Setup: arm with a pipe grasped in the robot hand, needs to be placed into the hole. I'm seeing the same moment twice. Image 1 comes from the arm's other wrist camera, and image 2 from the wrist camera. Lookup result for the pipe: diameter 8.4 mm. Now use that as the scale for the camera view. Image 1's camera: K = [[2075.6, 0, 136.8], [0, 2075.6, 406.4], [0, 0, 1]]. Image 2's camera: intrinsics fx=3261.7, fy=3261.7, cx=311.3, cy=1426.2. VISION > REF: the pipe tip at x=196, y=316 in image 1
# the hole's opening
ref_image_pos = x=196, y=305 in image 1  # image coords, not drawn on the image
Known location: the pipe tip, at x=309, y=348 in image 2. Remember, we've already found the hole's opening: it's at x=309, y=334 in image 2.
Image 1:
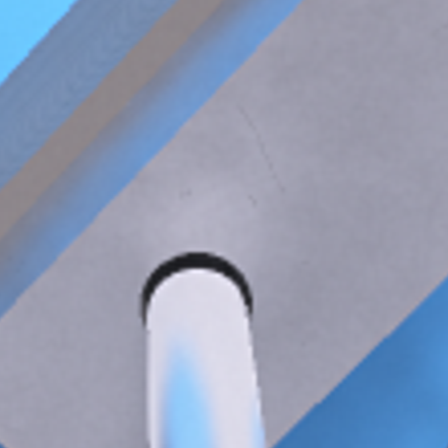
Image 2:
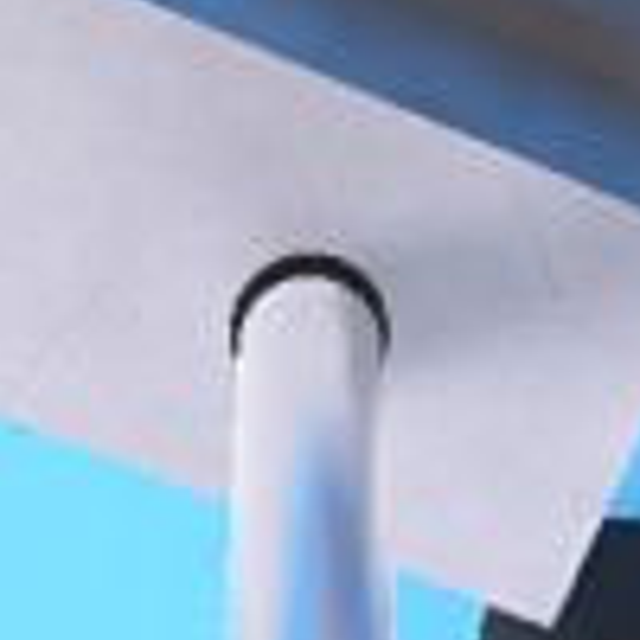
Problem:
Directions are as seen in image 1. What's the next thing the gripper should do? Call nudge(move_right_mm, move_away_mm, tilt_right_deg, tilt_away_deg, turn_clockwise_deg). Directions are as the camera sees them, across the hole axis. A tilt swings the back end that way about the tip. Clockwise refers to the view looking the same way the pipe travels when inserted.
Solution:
nudge(0.0, 0.0, 0, 0, 0)
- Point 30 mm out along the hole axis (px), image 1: x=207, y=446
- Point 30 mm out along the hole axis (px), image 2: x=309, y=527
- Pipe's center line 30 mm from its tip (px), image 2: x=310, y=546
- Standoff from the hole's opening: 2.6 mm
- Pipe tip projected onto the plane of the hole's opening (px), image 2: x=309, y=334
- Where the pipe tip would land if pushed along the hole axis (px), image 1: x=196, y=305
